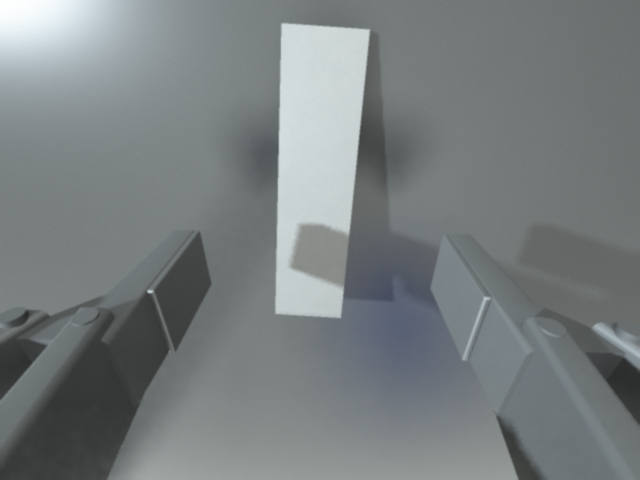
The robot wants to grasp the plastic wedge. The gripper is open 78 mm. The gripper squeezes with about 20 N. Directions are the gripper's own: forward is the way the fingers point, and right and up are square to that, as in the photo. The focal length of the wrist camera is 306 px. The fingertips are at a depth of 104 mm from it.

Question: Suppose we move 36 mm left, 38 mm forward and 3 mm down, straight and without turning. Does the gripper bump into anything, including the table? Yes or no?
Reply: Yes

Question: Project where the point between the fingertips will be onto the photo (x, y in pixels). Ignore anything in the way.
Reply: (242, 217)

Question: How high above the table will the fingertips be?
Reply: 12 mm
